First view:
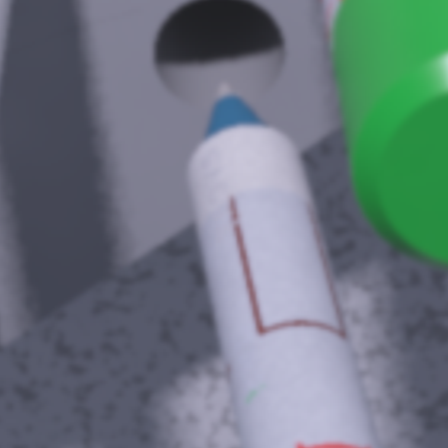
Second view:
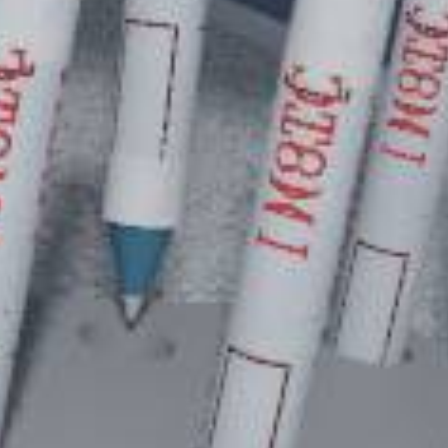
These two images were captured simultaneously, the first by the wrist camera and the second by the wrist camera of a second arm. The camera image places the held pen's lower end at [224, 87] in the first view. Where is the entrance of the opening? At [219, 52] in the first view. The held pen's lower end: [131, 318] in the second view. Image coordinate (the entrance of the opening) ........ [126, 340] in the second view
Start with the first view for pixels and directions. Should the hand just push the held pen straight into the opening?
No. Tilt the held pen's back end 5.9 degrees to the left and 8.1 degrees toward the viewer, pivoting on its leading end. Move the held pen 2.8 mm toward the viewer. Then slide it straight in.

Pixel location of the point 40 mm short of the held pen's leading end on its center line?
[294, 380]

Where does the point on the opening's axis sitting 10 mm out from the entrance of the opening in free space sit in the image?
[222, 103]

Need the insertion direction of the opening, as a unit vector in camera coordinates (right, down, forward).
[-0.02, -0.39, 0.92]

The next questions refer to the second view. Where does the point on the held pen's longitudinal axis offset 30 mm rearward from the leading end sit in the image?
[156, 92]

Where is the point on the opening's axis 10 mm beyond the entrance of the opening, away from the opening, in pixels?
[140, 268]

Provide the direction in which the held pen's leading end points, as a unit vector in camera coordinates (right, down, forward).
[-0.11, 0.99, 0.08]

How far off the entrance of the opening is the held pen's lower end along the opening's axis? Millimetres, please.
2.0 mm

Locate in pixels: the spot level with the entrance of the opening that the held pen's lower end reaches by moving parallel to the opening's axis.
[128, 332]

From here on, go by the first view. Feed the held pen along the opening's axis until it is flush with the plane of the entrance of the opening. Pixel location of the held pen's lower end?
[223, 77]

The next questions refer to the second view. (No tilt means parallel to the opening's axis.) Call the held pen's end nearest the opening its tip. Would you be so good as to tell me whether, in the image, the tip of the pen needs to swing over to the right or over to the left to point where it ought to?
It needs to swing 4.9° over to the left.

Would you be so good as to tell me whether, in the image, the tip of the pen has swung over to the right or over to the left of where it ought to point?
It has swung 4.9° over to the right.
